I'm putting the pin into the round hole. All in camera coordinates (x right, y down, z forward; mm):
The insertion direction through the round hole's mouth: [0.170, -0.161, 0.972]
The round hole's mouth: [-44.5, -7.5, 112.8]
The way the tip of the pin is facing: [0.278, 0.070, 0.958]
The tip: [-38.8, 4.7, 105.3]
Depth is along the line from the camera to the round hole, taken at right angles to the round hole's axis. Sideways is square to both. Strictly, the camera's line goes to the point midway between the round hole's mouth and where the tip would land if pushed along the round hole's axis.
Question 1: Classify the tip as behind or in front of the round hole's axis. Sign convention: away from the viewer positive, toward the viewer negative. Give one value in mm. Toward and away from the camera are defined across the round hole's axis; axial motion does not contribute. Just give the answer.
-4.1
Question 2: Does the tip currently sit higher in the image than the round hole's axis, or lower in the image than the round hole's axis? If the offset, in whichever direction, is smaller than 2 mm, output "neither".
Lower
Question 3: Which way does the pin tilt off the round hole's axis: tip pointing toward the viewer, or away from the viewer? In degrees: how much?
Toward, 3 deg
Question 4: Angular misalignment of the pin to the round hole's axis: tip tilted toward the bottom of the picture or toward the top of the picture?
Down
